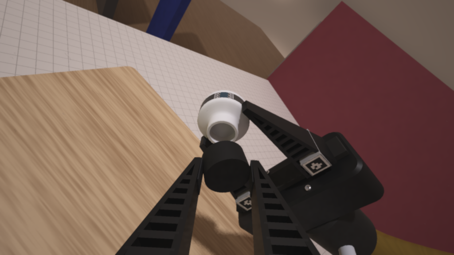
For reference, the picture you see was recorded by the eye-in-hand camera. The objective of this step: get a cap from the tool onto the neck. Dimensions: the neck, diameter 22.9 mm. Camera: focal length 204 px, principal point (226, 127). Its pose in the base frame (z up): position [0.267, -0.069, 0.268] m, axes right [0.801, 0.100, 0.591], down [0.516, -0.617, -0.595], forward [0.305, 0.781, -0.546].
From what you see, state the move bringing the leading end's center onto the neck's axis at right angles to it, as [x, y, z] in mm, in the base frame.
[-3.3, 0.2, 2.0]
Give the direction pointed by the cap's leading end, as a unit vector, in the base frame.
[-0.19, 0.95, -0.23]
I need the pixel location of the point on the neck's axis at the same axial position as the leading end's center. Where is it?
(220, 153)
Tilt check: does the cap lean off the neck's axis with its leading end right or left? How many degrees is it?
13° left
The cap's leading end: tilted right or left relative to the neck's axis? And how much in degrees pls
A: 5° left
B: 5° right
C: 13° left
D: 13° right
C
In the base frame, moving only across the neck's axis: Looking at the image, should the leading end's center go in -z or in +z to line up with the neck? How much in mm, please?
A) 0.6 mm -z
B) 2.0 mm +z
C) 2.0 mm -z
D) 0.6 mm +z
B
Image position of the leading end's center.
(222, 157)
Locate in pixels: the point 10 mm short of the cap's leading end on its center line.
(225, 168)
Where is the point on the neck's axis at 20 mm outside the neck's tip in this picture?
(220, 151)
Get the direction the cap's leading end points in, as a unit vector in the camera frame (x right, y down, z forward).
[-0.20, -0.55, 0.81]
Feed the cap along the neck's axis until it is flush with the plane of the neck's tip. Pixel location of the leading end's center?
(224, 138)
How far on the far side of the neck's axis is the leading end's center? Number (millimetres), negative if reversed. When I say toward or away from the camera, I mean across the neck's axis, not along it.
3.4
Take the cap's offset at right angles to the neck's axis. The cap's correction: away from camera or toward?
Toward the camera.
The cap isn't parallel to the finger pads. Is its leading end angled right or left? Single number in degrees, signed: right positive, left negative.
-13
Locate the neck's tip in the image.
(222, 134)
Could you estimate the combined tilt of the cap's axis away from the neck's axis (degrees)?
13
